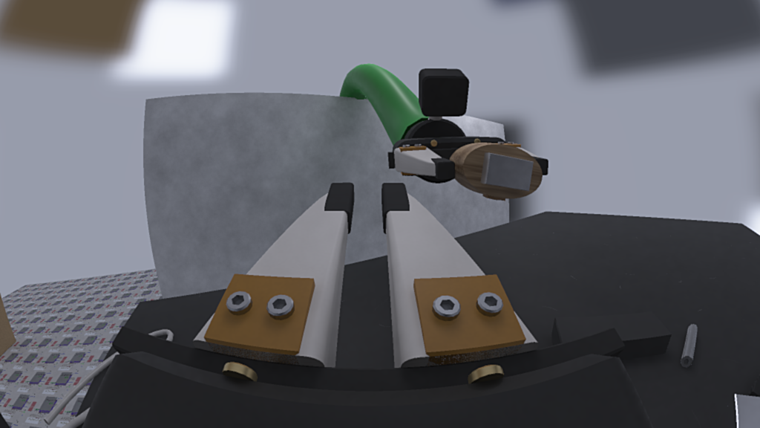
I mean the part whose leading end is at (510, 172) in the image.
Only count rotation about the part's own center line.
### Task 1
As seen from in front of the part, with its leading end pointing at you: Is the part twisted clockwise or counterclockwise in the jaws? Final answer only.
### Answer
Clockwise
